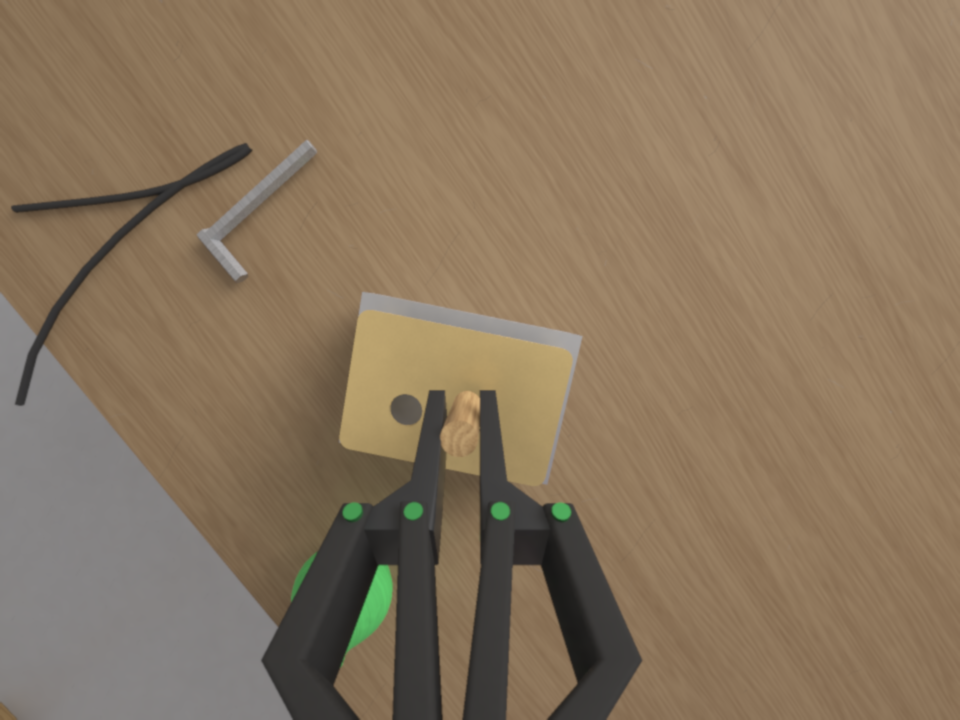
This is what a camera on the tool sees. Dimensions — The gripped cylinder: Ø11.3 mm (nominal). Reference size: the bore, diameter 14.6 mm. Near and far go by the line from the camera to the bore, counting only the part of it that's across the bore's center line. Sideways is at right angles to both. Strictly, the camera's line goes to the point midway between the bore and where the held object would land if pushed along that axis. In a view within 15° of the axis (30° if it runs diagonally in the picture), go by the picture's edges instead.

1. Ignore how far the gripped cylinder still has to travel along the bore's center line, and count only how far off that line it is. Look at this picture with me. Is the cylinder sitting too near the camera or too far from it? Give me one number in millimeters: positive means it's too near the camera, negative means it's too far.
+17.5 mm
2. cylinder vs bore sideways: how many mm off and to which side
21.4 mm, right
